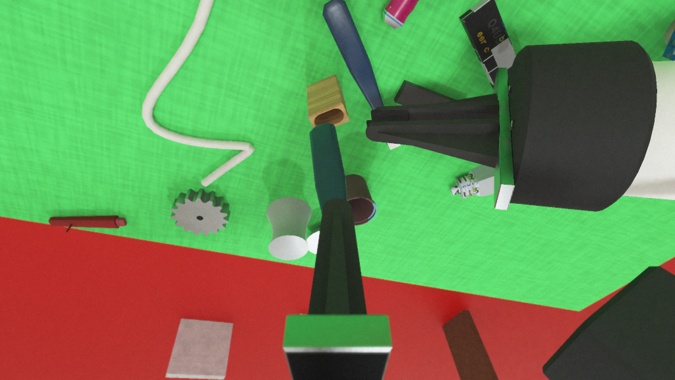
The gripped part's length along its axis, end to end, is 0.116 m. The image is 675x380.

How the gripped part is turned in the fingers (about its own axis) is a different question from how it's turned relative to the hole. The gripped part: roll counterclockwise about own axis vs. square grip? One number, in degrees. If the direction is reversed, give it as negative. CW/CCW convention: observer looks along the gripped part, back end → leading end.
21

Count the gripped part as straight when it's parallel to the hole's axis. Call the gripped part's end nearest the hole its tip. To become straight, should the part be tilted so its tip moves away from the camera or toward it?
It should be tilted so its tip moves away from the camera.

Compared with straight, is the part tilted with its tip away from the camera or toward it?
It's tilted with its tip toward the camera.

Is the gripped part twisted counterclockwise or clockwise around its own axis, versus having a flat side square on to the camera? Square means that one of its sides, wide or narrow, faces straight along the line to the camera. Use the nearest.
Counterclockwise

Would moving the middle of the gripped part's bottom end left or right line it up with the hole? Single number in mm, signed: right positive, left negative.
5.1

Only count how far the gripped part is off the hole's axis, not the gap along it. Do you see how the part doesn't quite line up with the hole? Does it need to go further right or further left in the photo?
It needs to go further right.

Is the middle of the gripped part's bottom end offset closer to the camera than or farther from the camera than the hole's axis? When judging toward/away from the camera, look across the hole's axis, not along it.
Closer

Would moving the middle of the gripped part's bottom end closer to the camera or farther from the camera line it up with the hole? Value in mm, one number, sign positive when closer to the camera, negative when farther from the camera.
-4.3
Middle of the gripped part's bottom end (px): (321, 126)
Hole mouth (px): (329, 118)
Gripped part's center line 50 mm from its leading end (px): (331, 190)
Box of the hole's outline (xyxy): [314, 108, 343, 128]
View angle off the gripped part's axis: 37°
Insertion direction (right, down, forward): [-0.10, -0.67, 0.74]
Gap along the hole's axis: 15.8 mm
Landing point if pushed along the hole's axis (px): (320, 113)
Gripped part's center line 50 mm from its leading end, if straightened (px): (328, 182)
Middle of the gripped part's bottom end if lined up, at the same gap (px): (331, 132)
